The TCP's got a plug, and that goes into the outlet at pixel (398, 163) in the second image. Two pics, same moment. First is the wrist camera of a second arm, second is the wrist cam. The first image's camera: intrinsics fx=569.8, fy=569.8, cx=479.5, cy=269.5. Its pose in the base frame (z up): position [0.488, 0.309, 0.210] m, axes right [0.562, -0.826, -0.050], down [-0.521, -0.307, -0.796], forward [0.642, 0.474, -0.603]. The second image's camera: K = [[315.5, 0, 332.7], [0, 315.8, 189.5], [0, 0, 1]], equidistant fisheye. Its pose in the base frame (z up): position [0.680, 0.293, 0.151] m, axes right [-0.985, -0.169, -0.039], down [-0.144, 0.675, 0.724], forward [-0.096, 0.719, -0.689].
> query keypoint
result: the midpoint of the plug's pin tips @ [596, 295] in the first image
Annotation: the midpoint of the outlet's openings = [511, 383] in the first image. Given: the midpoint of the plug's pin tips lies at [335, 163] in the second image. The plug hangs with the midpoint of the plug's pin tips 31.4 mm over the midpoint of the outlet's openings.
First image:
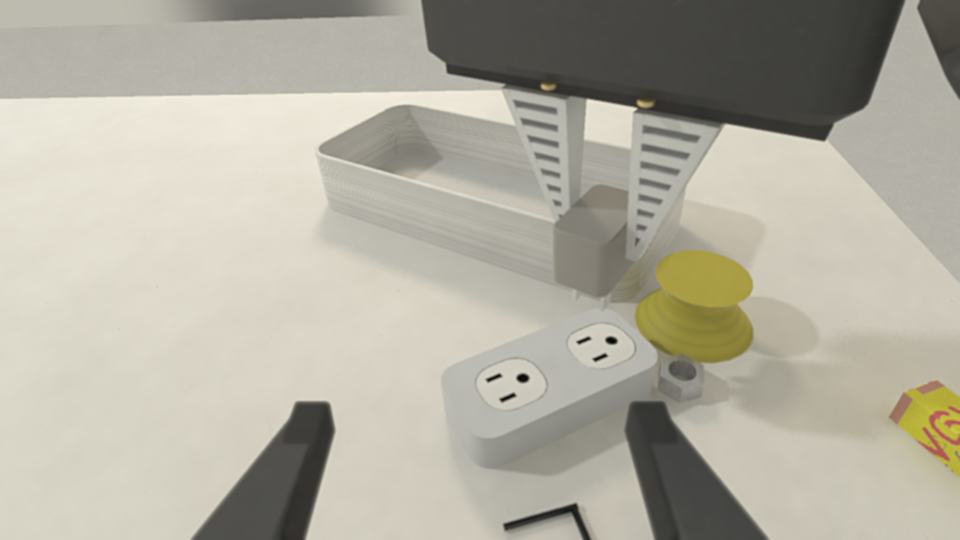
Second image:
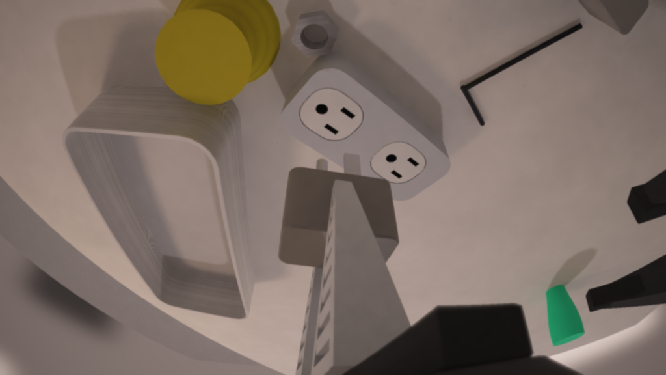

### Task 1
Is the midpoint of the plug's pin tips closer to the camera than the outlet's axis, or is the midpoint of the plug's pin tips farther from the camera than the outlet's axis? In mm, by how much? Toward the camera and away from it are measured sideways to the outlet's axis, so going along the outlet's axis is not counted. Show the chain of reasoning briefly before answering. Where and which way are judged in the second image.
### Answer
The second image: tip at [335, 163], outlet at [398, 163]
The first image: tip at [596, 295], outlet at [511, 383]
Let g be the gap along the axis, d the offset away from the second image's camera, and s the offset to the right in the second image
s ≈ -29.8 mm
In the second image it looks -4.2 mm out along the axis: 0.67 g + 0.73 d + 0.09 s = -4.2
In the first image it looks 37.5 mm across the axis (right is positive): -0.97 d - 0.26 s = 37.5
Solving: g = 31.2 mm, d = -30.7 mm
So: 30.7 mm closer

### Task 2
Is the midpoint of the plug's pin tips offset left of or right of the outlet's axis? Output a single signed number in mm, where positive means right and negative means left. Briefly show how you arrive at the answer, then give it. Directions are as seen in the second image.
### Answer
Tip at [335, 163], outlet at [398, 163]
Gap along the axis ≈ 31.4 mm
Pushed straight in, it lands at [338, 121]
Its miss has a component of 57.1 px left
Scale that way ≈ 1.92 px/mm
Offset = 57.1 / 1.92 = 29.7 mm
So: -29.7

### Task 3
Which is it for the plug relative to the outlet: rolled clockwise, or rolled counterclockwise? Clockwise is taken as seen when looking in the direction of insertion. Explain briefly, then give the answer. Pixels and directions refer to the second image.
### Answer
Across its tip, its midline runs from [316, 161] to [354, 166]
Matched to the outlet, that would run from [320, 154] to [350, 172]
So it's rolled about 27° counterclockwise
So: counterclockwise

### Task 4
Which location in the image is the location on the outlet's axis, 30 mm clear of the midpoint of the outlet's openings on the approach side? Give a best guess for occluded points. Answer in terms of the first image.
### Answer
[509, 332]

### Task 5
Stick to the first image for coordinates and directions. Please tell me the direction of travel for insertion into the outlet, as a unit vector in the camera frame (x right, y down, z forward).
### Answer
[0.05, 0.80, 0.60]

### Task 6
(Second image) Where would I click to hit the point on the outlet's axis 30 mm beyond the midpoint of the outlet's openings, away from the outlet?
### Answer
[405, 204]

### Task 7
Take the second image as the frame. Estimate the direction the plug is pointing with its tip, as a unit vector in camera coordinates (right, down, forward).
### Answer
[0.00, -0.74, 0.67]

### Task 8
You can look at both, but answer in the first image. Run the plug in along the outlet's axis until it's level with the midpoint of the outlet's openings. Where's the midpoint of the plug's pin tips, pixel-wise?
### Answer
[591, 347]

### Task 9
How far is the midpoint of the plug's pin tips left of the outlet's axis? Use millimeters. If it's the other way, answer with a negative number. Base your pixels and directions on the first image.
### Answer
-35.1

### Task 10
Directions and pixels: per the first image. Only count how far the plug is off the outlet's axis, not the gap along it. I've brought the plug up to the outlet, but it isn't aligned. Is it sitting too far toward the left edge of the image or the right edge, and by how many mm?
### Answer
The right edge, 35.1 mm

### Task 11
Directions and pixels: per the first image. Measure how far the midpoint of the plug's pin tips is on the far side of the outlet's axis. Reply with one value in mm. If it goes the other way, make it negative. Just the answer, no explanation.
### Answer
24.6

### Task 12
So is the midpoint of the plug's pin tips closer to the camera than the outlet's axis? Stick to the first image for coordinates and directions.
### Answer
no
